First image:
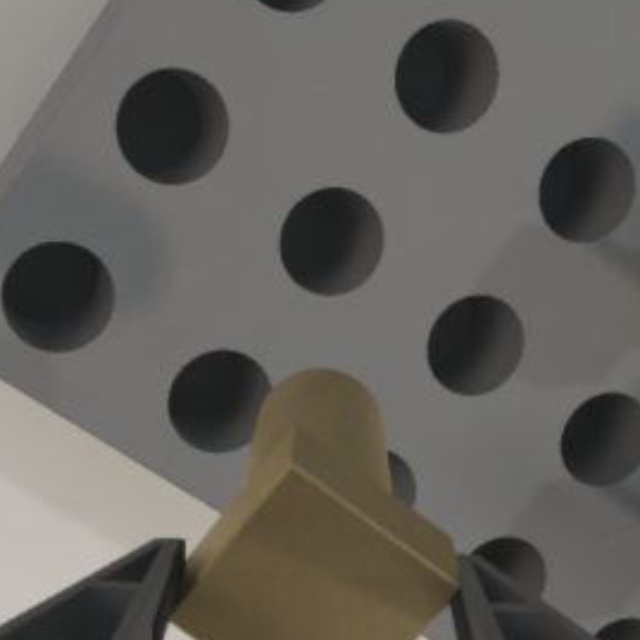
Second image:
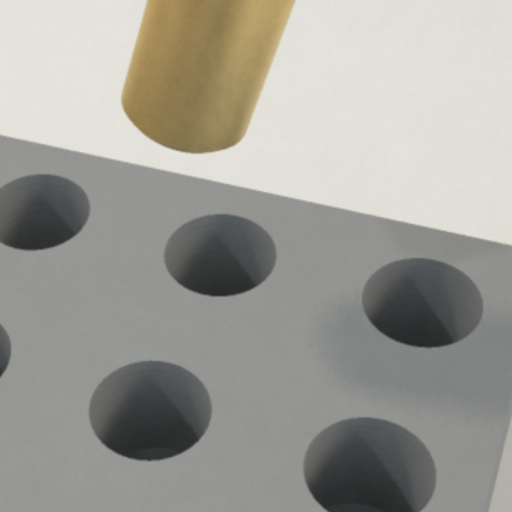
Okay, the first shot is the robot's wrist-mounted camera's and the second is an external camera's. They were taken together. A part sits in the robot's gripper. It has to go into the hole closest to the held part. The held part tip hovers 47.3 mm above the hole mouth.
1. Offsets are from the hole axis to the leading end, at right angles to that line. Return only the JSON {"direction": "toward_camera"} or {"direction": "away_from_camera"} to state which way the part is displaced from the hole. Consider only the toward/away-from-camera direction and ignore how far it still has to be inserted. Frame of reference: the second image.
{"direction": "toward_camera"}

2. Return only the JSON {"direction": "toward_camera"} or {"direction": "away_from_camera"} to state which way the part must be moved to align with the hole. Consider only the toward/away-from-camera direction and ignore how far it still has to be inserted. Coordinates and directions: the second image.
{"direction": "away_from_camera"}

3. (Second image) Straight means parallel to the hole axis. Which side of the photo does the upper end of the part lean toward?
The right.

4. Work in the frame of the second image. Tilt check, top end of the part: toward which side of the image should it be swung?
Left

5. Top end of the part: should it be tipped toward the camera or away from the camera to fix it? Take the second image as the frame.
toward

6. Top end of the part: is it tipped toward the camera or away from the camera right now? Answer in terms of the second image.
away
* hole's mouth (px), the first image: (220, 402)
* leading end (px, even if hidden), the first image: (320, 426)
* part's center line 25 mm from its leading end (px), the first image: (318, 468)
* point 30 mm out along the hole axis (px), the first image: (251, 440)
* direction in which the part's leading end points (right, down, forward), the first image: [0.08, -0.27, 0.96]
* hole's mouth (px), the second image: (220, 254)
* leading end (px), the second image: (181, 118)
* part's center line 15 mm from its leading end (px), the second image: (204, 50)
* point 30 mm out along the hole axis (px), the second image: (219, 151)
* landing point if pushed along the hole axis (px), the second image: (187, 287)
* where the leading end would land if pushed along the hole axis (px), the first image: (261, 369)

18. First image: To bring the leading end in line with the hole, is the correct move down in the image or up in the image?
down

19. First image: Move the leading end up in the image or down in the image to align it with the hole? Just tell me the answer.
down
